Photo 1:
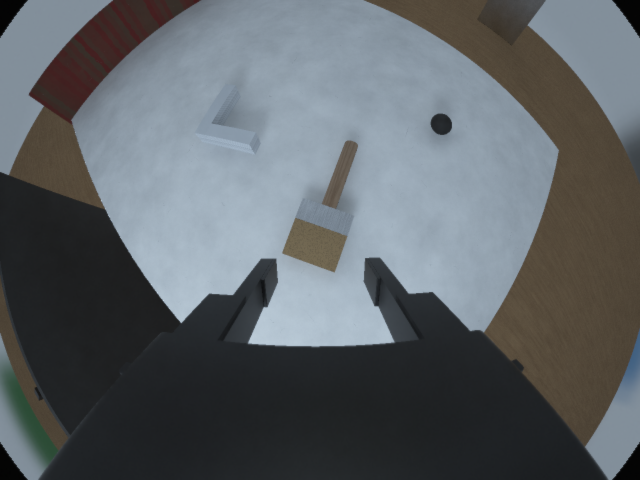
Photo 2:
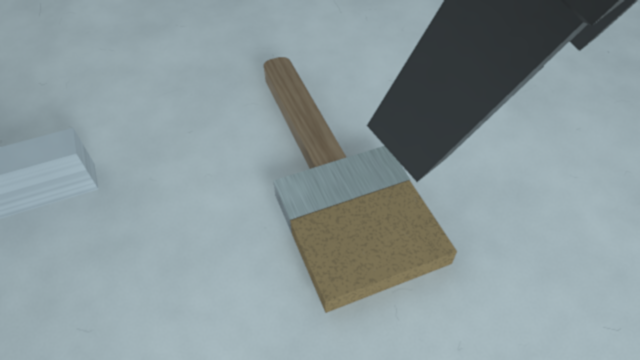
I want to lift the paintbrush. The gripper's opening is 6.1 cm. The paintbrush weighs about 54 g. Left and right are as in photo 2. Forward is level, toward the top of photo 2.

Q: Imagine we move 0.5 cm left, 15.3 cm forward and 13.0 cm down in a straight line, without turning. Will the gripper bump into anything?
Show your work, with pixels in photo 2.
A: Path of the gripper's tip: (495, 76) to (384, 83)
Height above the table: 12.0 cm to -1.0 cm
After 18.1 cm, a finger hits the table at (439, 64).
Answer: Yes
